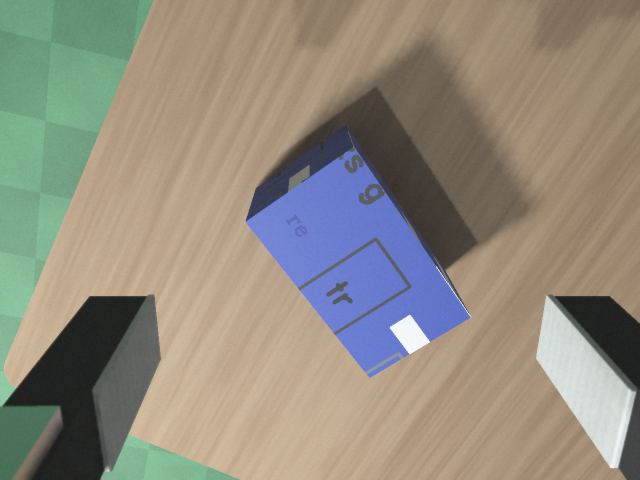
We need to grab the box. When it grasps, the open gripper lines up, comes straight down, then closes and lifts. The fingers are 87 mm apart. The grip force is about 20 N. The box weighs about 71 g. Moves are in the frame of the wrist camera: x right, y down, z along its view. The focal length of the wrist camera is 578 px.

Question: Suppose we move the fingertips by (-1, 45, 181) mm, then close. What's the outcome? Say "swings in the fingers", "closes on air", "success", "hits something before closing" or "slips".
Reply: closes on air
